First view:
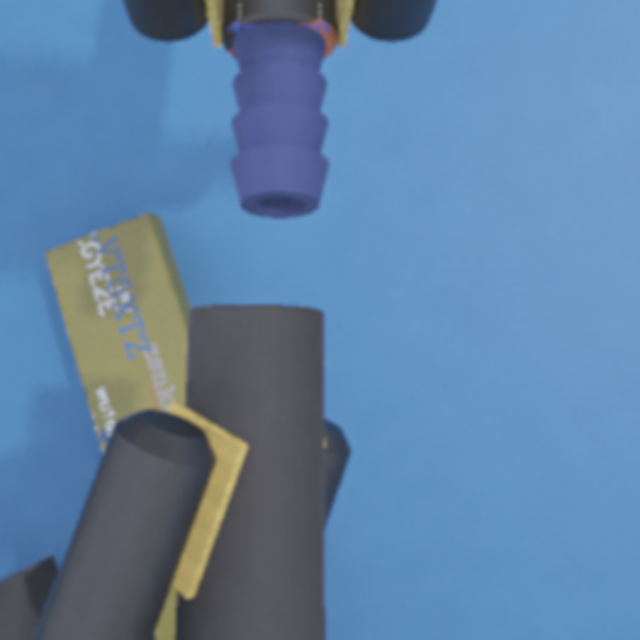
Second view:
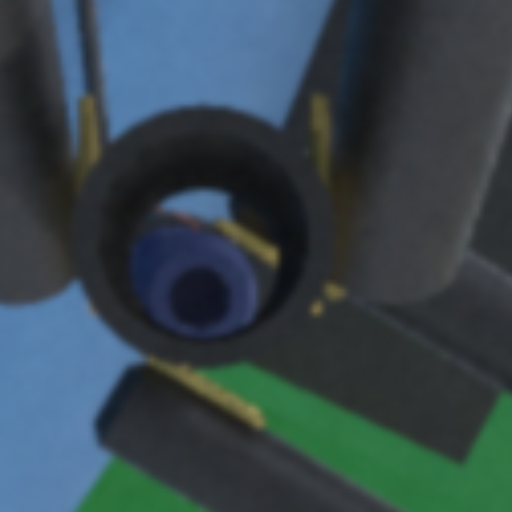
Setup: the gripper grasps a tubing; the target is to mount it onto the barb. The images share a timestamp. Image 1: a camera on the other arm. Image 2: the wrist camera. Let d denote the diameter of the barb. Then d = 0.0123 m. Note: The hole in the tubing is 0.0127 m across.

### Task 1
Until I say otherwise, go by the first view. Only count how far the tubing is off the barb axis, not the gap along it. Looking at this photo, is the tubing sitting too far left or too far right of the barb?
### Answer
It's sitting too far left.

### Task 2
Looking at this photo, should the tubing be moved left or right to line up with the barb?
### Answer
It should be moved right.

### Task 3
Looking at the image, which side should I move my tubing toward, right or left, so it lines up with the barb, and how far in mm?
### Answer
Right, 2.7 mm

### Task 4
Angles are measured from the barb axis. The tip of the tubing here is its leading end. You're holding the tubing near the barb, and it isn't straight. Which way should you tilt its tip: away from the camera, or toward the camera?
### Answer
away

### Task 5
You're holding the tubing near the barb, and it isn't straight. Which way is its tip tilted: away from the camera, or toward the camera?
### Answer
toward

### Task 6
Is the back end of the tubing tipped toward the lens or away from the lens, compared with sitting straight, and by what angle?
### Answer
Away from the lens, 9°

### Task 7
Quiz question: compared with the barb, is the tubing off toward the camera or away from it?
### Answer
Away from it

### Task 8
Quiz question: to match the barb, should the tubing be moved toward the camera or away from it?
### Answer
Toward it
